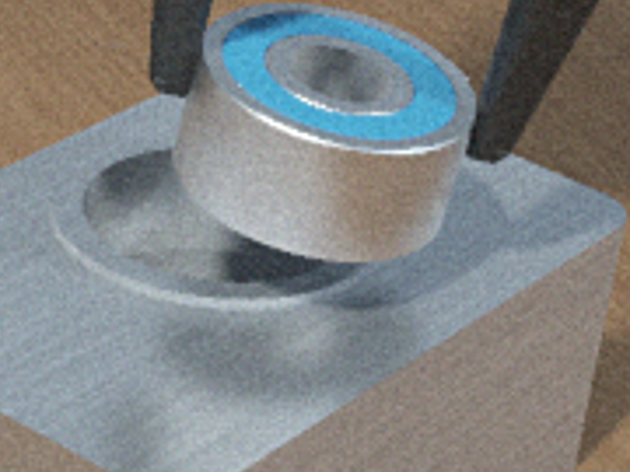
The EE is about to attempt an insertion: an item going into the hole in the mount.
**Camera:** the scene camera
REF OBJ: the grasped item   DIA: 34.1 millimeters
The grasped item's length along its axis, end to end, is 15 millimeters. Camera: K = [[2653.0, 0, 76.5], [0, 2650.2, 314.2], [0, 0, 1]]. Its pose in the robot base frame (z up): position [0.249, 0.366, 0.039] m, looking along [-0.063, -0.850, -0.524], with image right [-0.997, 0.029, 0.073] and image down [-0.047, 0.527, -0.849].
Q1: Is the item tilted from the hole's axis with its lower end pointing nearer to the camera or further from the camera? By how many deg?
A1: Further, 2.3°
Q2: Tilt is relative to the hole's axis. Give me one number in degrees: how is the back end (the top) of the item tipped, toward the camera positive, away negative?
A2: +2.3°
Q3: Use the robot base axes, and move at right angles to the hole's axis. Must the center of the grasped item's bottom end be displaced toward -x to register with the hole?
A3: No
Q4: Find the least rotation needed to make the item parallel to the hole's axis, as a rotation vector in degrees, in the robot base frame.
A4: [3, 7, 0]
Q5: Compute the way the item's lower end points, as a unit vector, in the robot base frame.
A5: [0.12, -0.06, -0.99]
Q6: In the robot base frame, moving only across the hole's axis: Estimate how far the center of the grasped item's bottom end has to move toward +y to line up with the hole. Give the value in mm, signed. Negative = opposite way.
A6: -9.0
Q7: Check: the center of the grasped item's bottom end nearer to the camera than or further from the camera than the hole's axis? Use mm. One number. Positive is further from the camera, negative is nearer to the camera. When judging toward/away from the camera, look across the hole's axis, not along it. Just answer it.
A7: -7.5
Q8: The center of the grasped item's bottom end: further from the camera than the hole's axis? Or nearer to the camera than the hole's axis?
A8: Nearer
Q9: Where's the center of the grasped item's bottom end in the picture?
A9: (308, 181)
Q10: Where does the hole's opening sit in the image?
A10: (217, 212)
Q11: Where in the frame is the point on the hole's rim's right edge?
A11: (352, 228)
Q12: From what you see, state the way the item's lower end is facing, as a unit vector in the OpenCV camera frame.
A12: [-0.20, 0.80, 0.56]
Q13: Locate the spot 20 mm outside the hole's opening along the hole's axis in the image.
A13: (233, 71)
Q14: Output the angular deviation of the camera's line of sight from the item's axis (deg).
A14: 60.0°
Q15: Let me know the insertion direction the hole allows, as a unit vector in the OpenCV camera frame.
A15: [-0.07, 0.85, 0.52]
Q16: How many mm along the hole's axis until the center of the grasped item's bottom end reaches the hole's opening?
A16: 9.9 mm
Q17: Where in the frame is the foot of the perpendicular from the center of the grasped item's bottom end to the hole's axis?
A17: (225, 143)
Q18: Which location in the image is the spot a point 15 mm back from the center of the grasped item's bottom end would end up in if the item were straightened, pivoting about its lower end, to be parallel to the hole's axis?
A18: (322, 72)
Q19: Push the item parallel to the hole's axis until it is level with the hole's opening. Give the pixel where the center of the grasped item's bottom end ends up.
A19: (298, 251)
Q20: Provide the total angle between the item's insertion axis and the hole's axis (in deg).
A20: 7.7°
